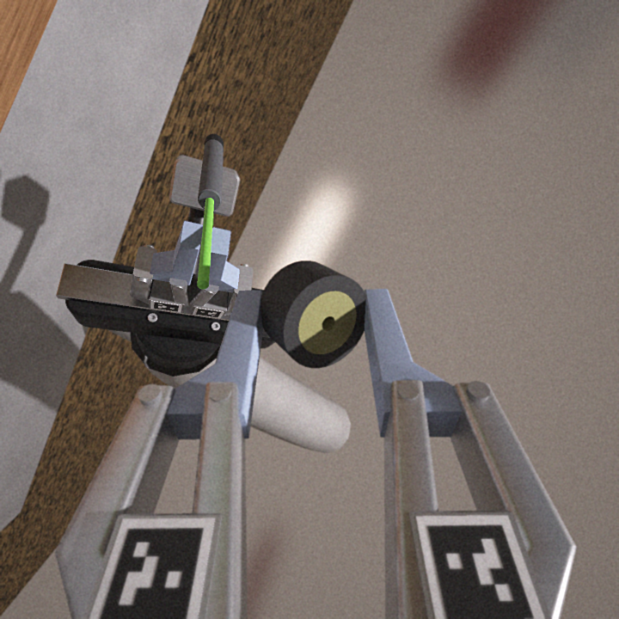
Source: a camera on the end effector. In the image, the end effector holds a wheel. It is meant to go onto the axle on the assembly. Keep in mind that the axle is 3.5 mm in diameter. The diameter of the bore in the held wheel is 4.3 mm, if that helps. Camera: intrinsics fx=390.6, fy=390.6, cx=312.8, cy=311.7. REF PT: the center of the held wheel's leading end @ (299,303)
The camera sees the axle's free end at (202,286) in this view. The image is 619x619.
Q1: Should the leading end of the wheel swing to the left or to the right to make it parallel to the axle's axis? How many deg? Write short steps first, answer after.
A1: Leading end at (299,303)
10 mm back along its center line: (315,314)
If it were straight, that would be at (303,325)
The difference has a component of 12.1 px to the right
At about 3.43 px/mm, that's 12.1 / 3.43 = 3.5 mm
Its back end leans asin(3.5 / 10) = 20° that way, so its leading end points to the left
=> 20° right
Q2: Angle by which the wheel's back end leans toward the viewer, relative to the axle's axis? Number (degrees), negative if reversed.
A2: 18
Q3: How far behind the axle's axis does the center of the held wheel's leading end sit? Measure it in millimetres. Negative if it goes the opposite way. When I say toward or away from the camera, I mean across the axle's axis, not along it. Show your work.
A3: Leading end at (299,303), axle at (202,286)
Gap along the axis ≈ 9.4 mm
Pushed straight on, it lands at (295,284)
Its miss has a component of 3.0 px away from the viewer
Scale that way ≈ 2.49 px/mm
Offset = 3.0 / 2.49 = 1.2 mm
=> 1.2
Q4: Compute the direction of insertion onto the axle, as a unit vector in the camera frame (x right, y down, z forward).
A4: [-0.16, -0.66, 0.73]
